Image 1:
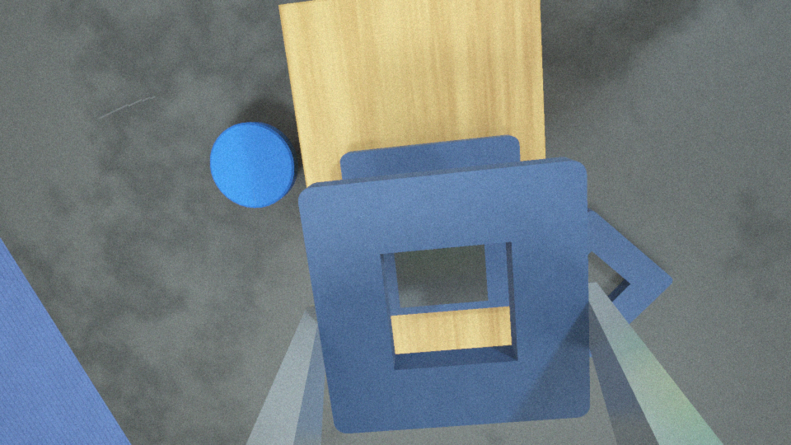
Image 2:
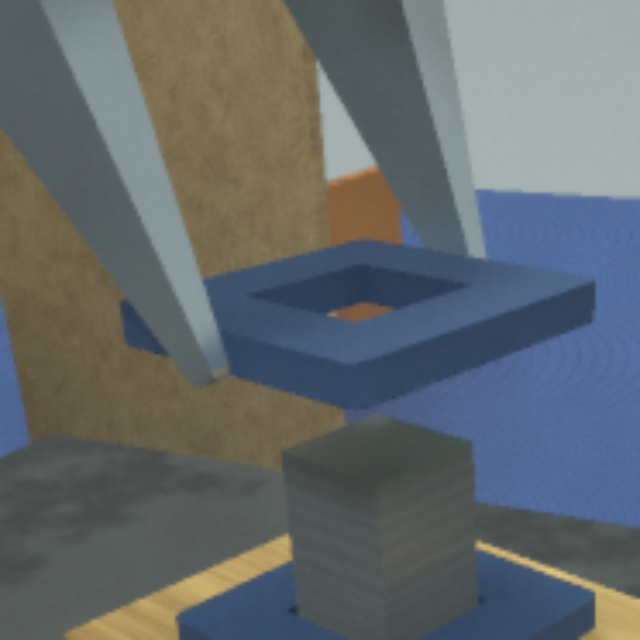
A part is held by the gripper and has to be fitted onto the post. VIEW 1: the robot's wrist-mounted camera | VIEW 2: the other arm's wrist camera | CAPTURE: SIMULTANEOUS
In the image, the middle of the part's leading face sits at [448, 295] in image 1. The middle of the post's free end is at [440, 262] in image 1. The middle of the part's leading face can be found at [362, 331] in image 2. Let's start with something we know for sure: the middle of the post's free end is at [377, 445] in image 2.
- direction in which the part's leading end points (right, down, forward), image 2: [0.03, 0.89, 0.45]
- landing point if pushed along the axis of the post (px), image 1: [443, 265]
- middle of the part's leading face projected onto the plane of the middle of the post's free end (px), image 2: [370, 446]
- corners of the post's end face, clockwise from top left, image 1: [390, 223], [482, 214], [488, 300], [400, 307]
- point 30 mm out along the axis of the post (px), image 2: [366, 276]
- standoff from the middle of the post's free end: 20.6 mm
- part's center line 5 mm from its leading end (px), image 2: [360, 302]
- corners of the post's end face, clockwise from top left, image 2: [280, 450], [378, 413], [473, 441], [376, 483]
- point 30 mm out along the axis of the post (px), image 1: [446, 309]
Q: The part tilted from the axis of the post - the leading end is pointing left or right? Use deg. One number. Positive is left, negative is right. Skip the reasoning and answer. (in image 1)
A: 0
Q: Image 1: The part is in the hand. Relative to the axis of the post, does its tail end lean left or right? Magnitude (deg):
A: 0°
